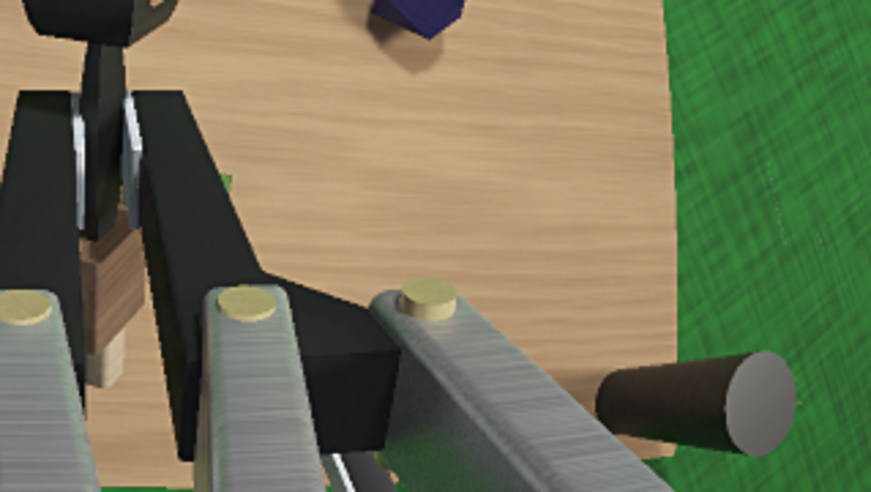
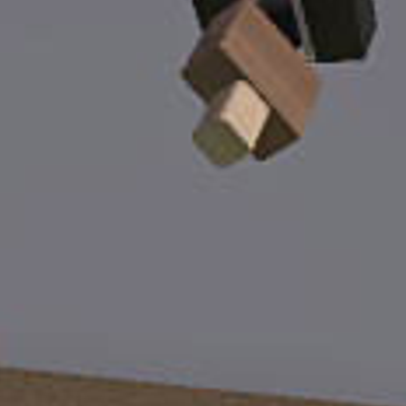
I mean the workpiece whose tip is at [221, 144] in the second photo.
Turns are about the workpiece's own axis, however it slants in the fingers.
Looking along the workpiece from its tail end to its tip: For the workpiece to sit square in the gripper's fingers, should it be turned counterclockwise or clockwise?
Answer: counterclockwise
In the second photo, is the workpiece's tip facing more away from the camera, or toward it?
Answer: toward
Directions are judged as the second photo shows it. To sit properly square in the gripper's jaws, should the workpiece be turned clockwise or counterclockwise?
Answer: clockwise
